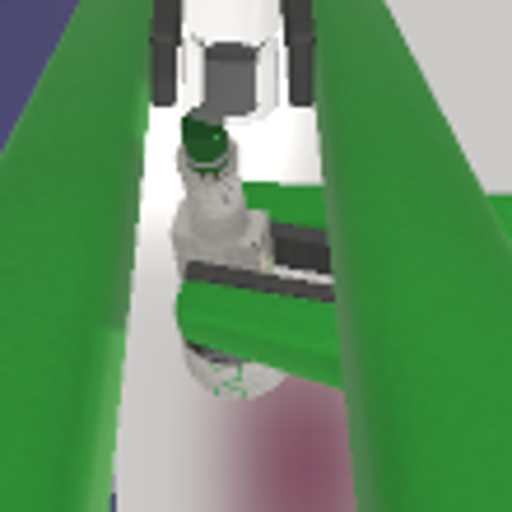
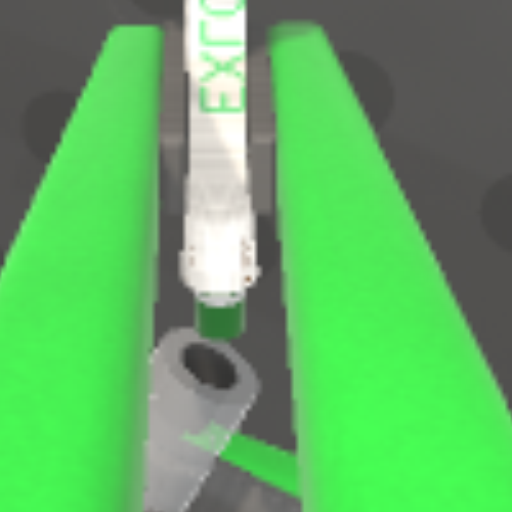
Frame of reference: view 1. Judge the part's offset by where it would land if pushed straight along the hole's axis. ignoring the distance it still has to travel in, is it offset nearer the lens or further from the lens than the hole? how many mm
further from the lens, 1.0 mm
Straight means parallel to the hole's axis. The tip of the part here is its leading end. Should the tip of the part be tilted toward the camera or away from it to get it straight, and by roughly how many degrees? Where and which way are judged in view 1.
Away from the camera, 26.4°
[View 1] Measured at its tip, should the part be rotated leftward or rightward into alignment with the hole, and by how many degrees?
Rightward, 6.5°
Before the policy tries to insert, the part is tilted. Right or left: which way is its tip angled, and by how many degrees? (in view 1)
Left, 6.5 degrees
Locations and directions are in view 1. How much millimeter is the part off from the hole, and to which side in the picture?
2.9 mm to the left
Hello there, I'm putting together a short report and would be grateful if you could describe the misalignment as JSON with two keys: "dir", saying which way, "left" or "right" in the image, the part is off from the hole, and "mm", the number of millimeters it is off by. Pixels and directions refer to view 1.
{"dir": "left", "mm": 2.9}
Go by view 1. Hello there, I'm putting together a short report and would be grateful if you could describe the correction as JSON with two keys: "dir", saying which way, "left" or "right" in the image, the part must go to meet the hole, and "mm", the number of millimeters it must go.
{"dir": "right", "mm": 2.9}
